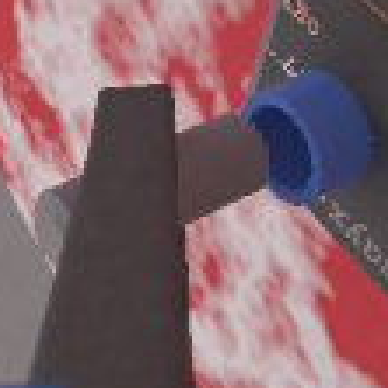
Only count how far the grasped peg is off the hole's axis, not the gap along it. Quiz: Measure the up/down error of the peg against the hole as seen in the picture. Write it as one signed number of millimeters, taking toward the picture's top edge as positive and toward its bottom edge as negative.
+2.2 mm

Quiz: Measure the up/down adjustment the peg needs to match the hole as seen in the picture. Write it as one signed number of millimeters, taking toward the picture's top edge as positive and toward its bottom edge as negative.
-2.2 mm

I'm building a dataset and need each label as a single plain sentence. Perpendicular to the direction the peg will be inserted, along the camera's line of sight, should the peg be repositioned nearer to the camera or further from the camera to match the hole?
It should be repositioned nearer to the camera.
